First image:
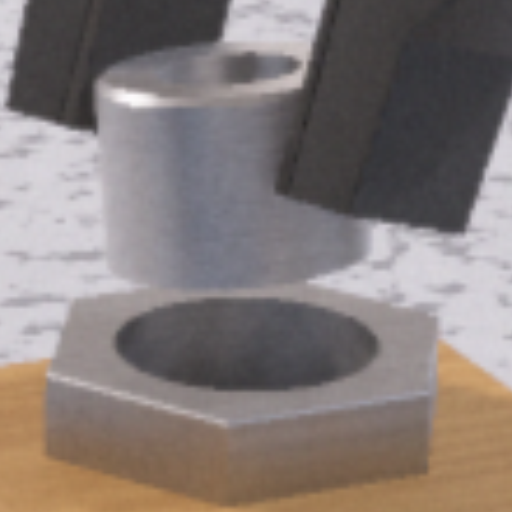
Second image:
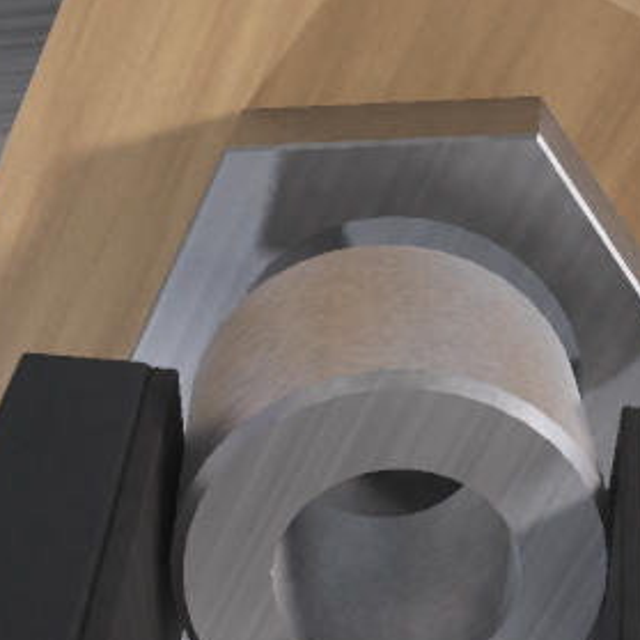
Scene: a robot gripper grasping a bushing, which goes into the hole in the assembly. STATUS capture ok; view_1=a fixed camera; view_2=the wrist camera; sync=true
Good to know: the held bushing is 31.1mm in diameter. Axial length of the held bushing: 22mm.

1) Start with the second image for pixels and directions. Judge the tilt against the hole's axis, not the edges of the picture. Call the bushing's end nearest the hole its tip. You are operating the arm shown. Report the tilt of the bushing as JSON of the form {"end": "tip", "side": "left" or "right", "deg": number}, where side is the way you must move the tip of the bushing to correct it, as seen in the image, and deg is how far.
{"end": "tip", "side": "right", "deg": 7.1}
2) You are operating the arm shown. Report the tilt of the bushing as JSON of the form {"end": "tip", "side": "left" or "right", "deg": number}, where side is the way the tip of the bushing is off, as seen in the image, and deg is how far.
{"end": "tip", "side": "left", "deg": 7.1}
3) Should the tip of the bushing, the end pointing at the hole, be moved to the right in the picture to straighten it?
Yes
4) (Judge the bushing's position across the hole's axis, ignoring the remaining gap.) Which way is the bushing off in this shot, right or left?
It's off to the left.
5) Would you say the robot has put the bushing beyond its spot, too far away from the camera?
No
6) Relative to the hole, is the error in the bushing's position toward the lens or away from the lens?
Toward the lens
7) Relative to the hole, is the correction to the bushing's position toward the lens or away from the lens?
Away from the lens
